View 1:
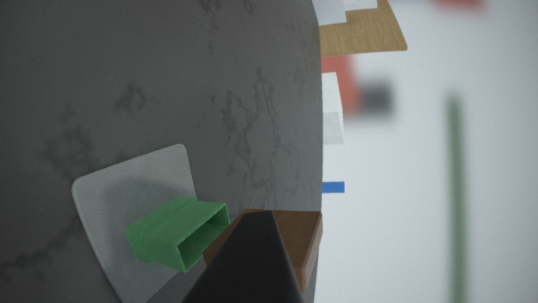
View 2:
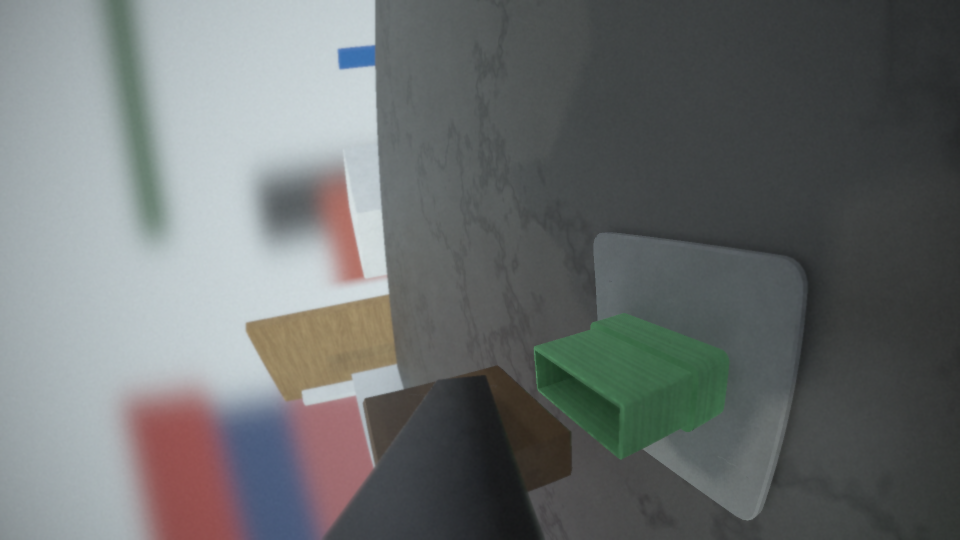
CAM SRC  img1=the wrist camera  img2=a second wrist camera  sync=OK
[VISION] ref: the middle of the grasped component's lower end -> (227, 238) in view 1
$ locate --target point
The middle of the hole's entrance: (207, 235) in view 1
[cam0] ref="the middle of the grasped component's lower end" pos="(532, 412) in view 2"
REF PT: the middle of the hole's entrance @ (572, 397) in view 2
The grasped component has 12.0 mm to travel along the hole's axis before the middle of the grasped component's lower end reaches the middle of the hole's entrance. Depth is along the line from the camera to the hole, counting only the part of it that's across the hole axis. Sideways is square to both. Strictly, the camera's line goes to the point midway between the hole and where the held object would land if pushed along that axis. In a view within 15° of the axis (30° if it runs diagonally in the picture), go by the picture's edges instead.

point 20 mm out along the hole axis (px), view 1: (243, 240)
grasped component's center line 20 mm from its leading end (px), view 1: (268, 243)
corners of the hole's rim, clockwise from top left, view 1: (177, 245), (225, 205), (230, 226), (186, 270)
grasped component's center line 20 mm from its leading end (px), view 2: (457, 436)
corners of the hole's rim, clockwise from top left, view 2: (534, 350), (619, 408), (618, 455), (538, 388)
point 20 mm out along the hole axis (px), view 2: (502, 420)
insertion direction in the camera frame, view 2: [0.93, -0.18, 0.31]
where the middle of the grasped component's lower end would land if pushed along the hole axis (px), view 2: (573, 398)
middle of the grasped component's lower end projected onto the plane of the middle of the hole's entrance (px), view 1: (206, 235)

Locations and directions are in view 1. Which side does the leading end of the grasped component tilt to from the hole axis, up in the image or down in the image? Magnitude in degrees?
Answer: 0 deg

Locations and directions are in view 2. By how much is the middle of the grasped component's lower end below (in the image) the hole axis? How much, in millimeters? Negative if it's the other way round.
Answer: 0.5

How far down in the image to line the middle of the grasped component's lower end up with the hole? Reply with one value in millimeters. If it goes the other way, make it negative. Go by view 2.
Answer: -0.5
